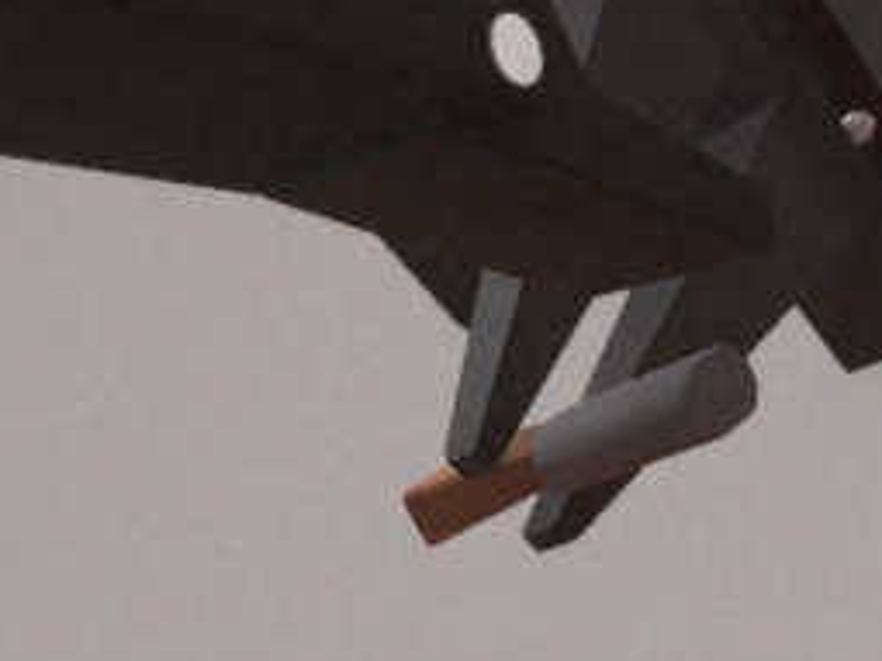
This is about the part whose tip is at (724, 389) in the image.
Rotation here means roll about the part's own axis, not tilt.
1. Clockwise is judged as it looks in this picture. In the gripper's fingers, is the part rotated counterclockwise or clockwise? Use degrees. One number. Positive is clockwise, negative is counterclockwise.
+22.3
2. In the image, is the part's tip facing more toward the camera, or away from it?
toward
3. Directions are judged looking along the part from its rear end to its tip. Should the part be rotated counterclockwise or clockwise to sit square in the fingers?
clockwise
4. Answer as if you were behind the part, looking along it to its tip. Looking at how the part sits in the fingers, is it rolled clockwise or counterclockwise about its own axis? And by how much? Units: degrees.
counterclockwise, 22.3°
